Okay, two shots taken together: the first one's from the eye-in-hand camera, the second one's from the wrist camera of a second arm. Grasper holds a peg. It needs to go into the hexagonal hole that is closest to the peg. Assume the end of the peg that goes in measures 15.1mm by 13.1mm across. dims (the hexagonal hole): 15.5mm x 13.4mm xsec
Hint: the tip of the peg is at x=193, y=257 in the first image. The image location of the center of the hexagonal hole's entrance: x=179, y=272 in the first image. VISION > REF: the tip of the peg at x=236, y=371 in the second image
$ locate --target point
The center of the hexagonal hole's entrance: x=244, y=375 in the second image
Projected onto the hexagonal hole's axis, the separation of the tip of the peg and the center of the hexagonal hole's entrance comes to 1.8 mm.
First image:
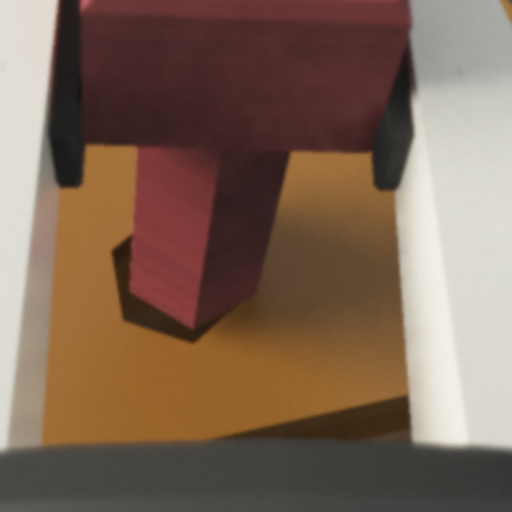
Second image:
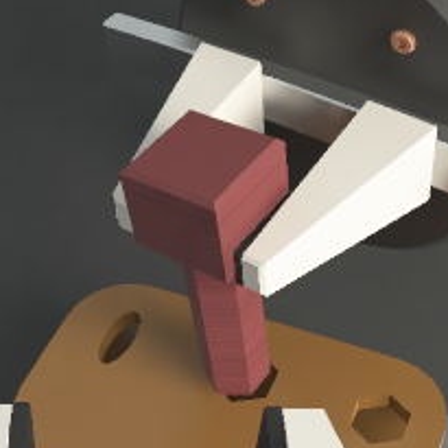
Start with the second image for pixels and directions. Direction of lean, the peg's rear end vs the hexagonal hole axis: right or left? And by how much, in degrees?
Left, 3 degrees

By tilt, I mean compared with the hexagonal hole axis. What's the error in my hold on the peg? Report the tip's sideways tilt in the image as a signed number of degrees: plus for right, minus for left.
3°

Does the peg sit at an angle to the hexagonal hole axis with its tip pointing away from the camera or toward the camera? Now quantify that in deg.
Toward, 1 degree

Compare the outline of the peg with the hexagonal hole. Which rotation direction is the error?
Clockwise

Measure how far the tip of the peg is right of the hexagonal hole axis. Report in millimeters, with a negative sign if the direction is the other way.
-2

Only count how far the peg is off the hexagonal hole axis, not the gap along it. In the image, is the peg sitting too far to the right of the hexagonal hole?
No

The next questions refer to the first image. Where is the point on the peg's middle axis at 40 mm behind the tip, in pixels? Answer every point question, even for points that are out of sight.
x=222, y=56

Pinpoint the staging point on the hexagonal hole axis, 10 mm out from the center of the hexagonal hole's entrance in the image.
x=179, y=232

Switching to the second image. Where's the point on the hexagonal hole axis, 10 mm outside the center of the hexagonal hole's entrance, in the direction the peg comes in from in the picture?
x=242, y=348

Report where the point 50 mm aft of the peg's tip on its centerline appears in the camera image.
x=210, y=205

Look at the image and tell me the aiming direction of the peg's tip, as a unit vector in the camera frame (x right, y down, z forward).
[0.17, 0.60, 0.78]

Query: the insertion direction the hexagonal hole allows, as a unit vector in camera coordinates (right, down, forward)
[0.12, 0.58, 0.80]

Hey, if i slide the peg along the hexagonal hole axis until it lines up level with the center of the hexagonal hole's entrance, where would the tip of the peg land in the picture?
x=237, y=375

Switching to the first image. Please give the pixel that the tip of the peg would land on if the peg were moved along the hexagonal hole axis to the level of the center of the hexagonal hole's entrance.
x=193, y=264
